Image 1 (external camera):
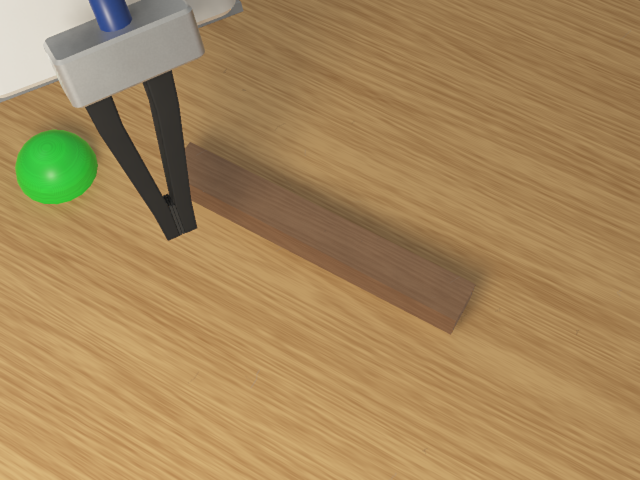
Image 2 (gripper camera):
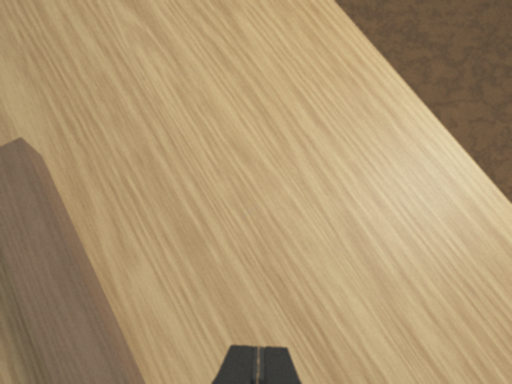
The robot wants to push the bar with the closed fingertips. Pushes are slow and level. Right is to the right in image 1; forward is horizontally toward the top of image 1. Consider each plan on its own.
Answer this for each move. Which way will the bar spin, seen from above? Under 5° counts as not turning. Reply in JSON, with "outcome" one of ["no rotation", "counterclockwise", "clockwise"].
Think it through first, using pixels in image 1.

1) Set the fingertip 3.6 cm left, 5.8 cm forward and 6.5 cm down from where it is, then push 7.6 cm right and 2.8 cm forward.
Center of mass: (315, 234)
Path: (145, 198) to (259, 163)
Looking along the push, its line passes 6.6 cm left of the center of mass.
Pushing on the left turns it clockwise.
Answer: {"outcome": "clockwise"}

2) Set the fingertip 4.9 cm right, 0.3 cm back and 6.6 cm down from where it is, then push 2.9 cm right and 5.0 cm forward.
Center of mass: (315, 234)
Path: (270, 281) to (315, 213)
Looking along the push, its line passes 0.9 cm left of the center of mass.
Pushing on the left turns it clockwise.
Answer: {"outcome": "clockwise"}

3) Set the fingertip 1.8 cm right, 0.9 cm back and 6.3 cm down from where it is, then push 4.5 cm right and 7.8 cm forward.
Center of mass: (315, 234)
Path: (220, 289) to (292, 184)
Looking along the push, its line passes 3.3 cm left of the center of mass.
Pushing on the left turns it clockwise.
Answer: {"outcome": "clockwise"}
